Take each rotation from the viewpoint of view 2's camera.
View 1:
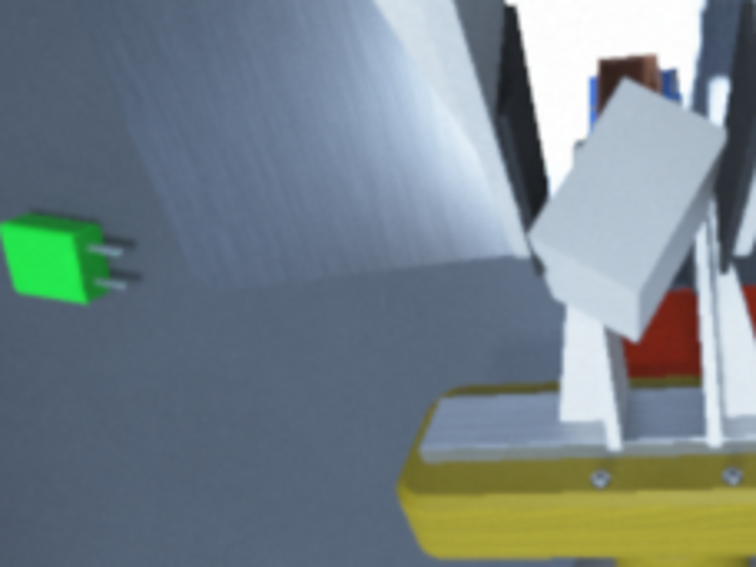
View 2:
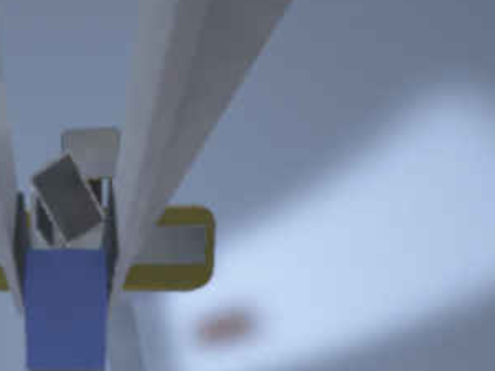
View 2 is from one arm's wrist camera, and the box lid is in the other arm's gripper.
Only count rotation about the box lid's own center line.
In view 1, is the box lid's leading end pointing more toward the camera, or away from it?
Away

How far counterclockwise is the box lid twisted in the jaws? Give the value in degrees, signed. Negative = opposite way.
29
